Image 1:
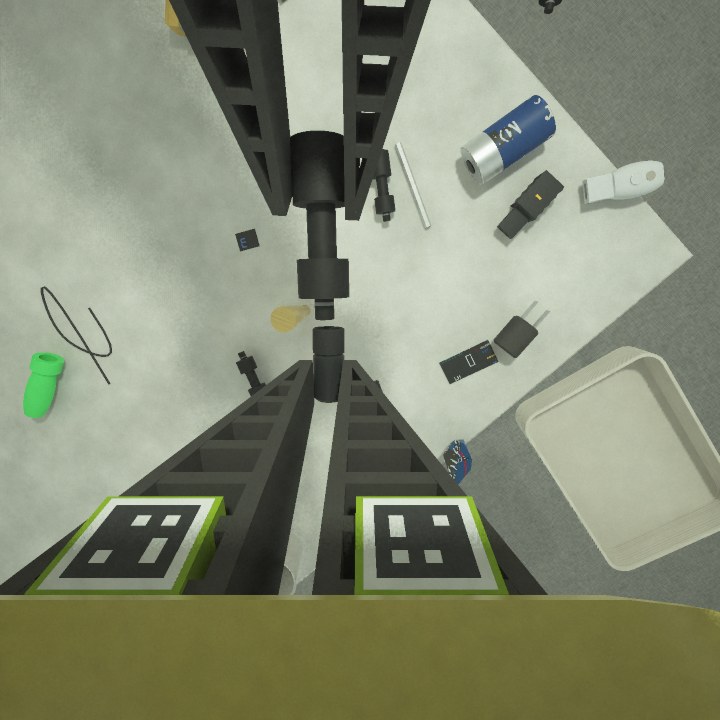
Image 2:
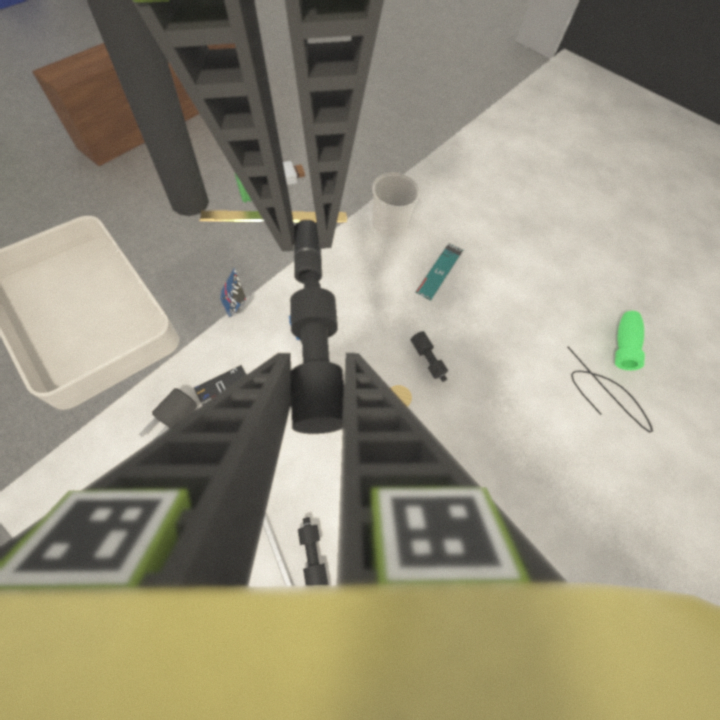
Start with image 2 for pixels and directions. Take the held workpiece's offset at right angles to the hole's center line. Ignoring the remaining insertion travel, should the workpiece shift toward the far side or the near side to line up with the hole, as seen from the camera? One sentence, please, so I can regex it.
It should shift toward the near side.

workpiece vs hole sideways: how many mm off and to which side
1.4 mm, right

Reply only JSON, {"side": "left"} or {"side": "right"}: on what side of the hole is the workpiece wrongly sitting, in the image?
{"side": "right"}

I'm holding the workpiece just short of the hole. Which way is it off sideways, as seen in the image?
Right.
